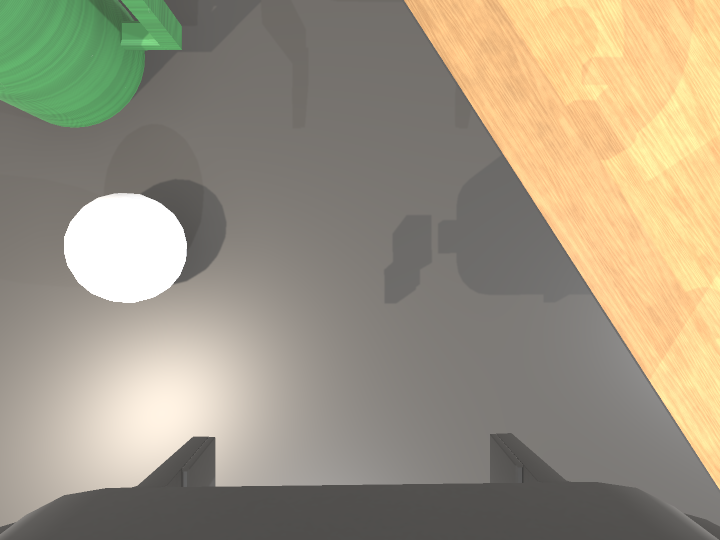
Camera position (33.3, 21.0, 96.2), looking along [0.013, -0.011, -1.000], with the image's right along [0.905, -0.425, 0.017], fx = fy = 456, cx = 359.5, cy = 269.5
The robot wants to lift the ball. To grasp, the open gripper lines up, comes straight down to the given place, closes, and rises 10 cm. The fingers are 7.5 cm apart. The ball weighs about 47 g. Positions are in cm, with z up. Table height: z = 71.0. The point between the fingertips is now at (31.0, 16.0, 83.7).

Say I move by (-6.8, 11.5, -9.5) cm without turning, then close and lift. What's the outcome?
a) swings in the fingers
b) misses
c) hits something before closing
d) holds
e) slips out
d

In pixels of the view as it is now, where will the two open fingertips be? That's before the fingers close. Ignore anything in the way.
(43, 224) and (201, 224)

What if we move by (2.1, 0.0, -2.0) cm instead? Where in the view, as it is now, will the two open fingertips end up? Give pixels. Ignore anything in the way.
(293, 412) and (528, 410)

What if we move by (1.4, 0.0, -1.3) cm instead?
(272, 428) and (519, 425)
